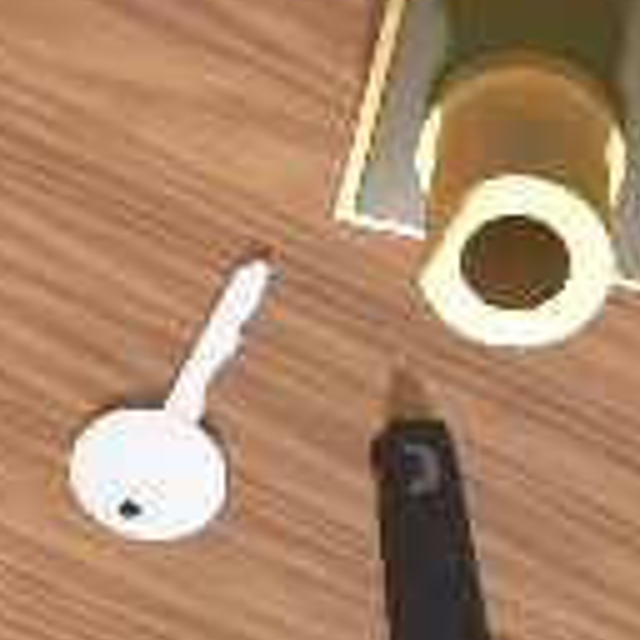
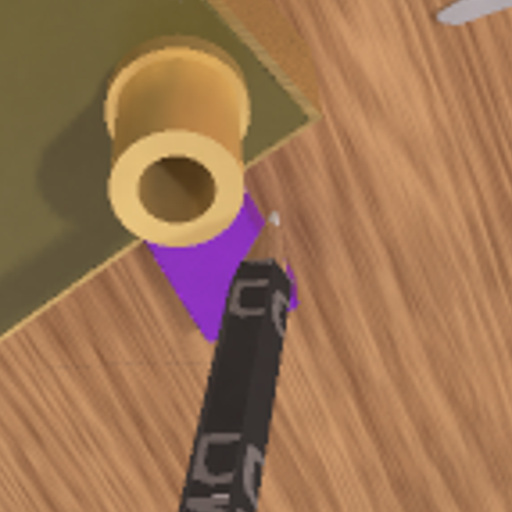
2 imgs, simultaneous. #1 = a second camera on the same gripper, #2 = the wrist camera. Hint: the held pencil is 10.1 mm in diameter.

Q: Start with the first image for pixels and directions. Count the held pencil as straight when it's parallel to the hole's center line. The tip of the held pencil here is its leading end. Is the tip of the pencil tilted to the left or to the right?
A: The tip is tilted to the left.
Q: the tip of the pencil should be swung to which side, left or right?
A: right
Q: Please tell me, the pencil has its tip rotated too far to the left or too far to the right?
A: Too far to the left.
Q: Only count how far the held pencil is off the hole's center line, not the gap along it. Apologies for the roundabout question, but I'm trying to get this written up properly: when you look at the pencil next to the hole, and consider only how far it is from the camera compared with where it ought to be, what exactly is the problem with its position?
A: It's too far from the camera
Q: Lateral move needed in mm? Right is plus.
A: 13 mm
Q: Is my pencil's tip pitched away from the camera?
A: Yes.
